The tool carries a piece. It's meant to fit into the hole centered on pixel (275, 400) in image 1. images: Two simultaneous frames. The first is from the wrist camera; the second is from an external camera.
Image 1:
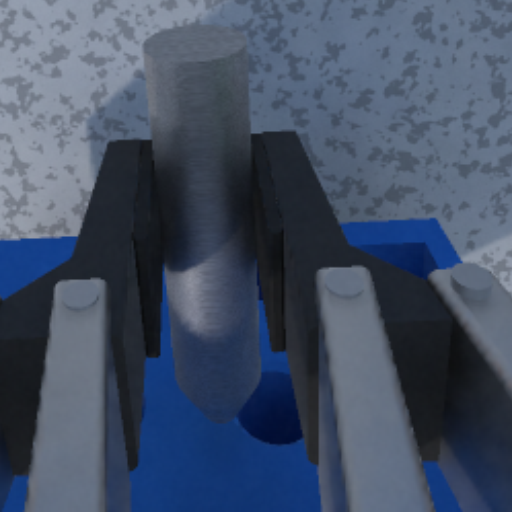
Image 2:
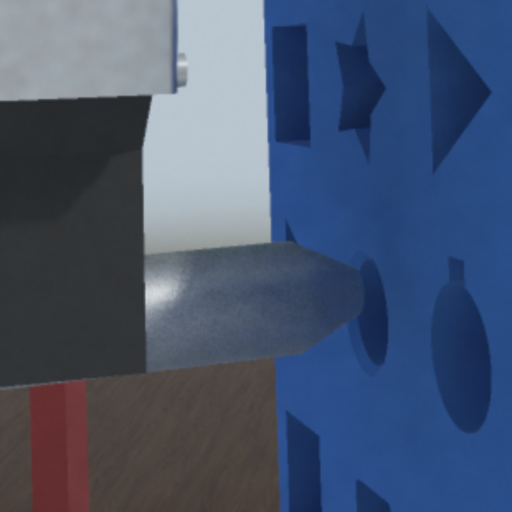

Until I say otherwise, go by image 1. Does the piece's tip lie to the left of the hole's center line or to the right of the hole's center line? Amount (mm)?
11.6 mm left
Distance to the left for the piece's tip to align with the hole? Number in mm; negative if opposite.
-11.6
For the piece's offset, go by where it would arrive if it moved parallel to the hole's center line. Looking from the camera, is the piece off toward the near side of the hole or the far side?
Near side
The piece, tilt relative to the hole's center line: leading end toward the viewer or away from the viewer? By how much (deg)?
1° toward
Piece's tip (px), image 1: x=220, y=407
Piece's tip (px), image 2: x=356, y=290
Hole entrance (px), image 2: x=366, y=312
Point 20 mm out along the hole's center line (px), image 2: x=251, y=322
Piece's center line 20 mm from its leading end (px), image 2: x=235, y=303
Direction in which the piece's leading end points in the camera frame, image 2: [0.95, -0.03, 0.30]
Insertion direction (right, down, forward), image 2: [0.96, -0.02, 0.29]
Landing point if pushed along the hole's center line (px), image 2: x=390, y=287
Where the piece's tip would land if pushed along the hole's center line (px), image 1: x=221, y=428
